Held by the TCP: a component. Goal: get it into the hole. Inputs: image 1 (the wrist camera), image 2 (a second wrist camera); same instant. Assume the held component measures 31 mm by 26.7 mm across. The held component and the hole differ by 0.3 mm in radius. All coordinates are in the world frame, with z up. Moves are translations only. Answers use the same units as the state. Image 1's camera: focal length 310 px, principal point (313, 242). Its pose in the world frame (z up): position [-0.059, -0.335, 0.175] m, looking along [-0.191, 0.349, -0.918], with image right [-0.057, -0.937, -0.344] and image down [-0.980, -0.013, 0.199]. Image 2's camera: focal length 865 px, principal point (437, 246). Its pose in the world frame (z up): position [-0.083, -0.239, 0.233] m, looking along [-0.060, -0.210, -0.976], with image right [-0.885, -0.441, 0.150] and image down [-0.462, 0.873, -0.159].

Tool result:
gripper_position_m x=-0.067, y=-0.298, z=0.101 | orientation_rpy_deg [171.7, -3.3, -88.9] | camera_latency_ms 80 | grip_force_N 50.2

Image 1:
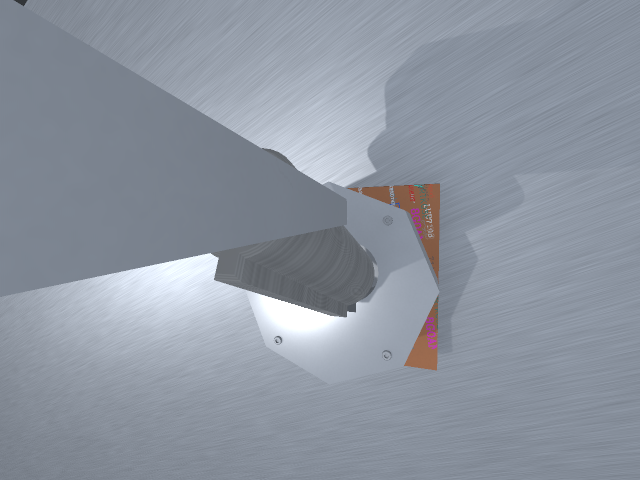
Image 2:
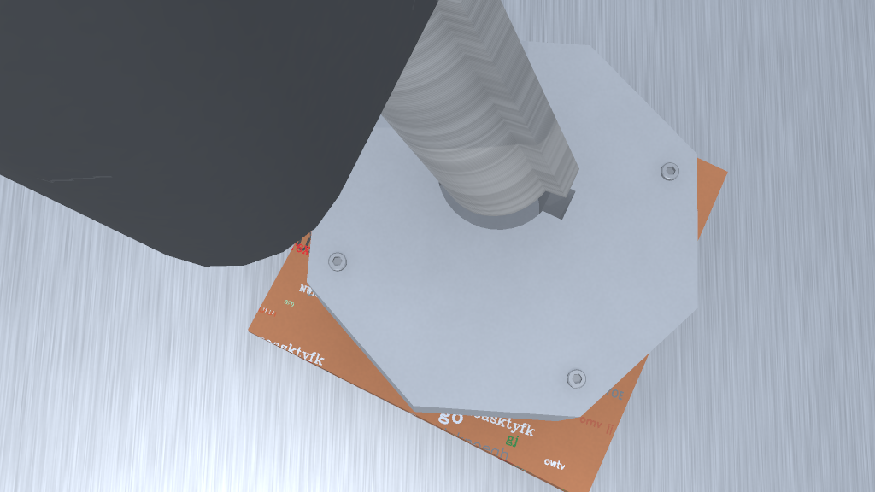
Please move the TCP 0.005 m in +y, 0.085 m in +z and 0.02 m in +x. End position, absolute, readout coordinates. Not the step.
x=-0.047, y=-0.293, z=0.186

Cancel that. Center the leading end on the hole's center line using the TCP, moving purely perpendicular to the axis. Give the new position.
x=-0.067, y=-0.298, z=0.101
